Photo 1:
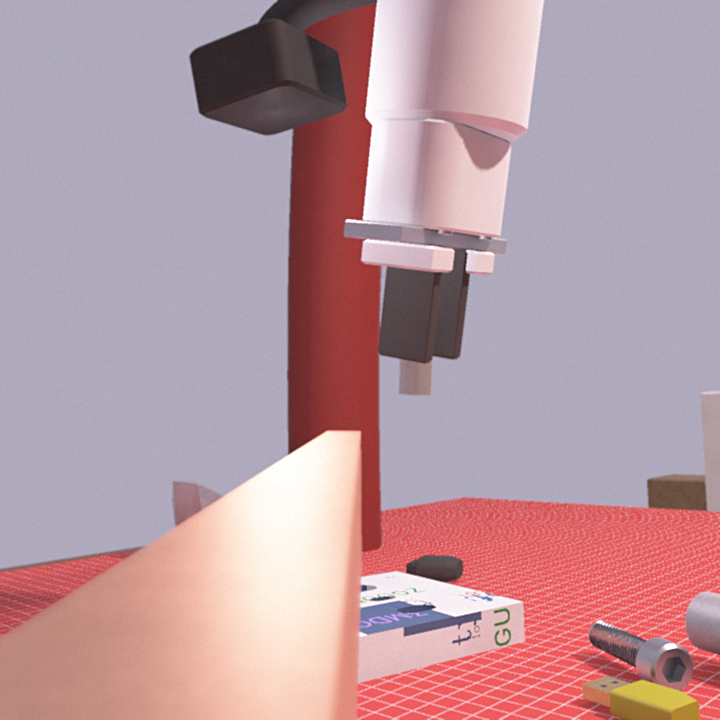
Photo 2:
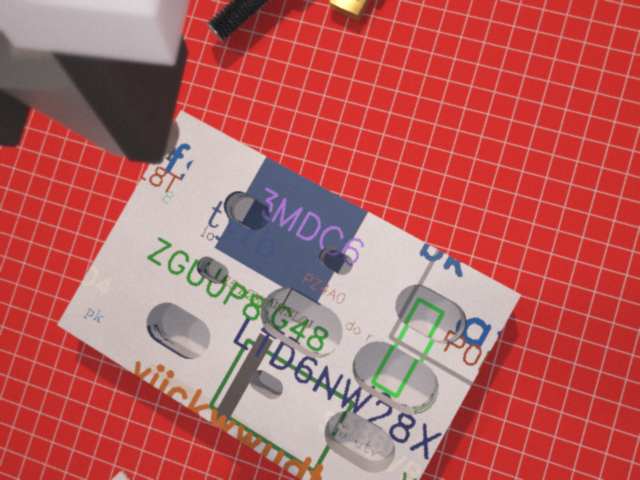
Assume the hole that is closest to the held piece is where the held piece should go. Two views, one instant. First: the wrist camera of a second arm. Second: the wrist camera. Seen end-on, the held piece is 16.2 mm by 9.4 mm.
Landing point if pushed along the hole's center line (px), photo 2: [245, 203]
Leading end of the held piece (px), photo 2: [139, 133]
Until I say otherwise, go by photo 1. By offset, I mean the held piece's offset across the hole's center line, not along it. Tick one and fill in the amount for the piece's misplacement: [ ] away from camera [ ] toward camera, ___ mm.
Toward camera, 0.7 mm
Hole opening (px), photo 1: [416, 608]
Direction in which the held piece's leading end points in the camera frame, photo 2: [0.16, 0.15, 0.98]
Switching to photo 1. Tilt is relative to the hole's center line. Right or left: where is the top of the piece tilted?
right
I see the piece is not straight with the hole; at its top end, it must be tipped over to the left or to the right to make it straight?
It must be tipped to the left.
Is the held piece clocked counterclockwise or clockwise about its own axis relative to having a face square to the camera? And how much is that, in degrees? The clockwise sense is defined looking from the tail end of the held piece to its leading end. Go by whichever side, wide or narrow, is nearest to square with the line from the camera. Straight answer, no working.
30° clockwise
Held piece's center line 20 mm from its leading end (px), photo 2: [79, 91]
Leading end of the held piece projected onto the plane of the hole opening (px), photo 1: [422, 608]
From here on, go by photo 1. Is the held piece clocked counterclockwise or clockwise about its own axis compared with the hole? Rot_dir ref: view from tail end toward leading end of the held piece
Counterclockwise
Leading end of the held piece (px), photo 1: [414, 394]
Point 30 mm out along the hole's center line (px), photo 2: [220, 194]
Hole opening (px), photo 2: [246, 210]
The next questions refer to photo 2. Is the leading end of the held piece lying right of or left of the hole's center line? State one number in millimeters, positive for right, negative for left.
-0.3
